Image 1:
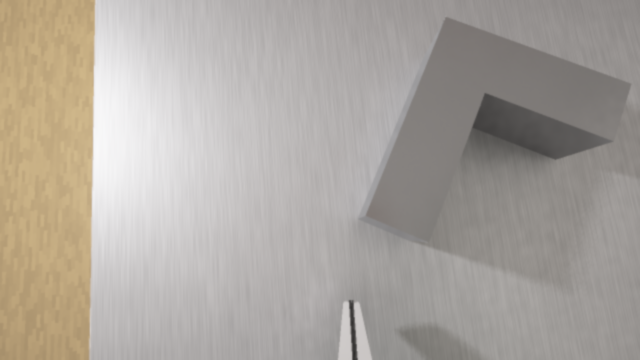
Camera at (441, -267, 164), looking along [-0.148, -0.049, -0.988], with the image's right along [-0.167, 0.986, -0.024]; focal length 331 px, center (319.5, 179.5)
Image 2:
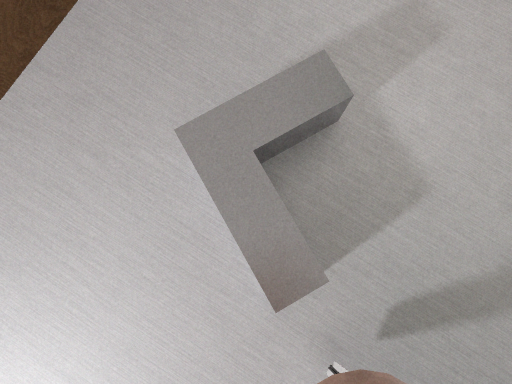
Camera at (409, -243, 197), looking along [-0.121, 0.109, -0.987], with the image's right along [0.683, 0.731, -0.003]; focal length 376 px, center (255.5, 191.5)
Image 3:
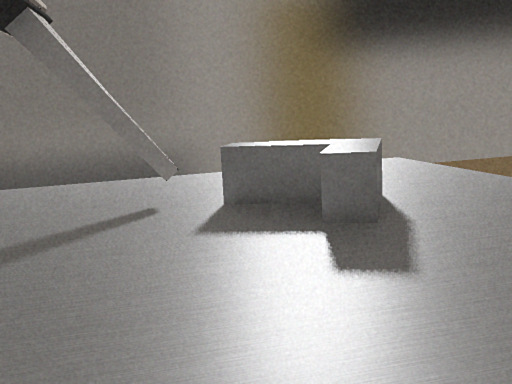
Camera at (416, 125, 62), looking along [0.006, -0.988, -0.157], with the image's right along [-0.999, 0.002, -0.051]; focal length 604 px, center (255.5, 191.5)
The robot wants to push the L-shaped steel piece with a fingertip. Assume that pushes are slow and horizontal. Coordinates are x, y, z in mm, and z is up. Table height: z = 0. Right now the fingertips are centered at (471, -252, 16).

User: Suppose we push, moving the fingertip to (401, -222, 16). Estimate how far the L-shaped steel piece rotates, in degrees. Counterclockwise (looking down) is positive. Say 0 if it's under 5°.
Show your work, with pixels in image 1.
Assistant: The push goes from (350, 308) to (439, 162).
In image 1, it goes mostly up.
The center of mass is at (465, 124).
The push's line passes through the center of mass.
Pushing up, through the center of mass, slides it with almost no turn.
Answer: 0

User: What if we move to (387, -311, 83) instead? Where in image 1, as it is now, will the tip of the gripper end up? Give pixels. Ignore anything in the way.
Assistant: (203, 8)
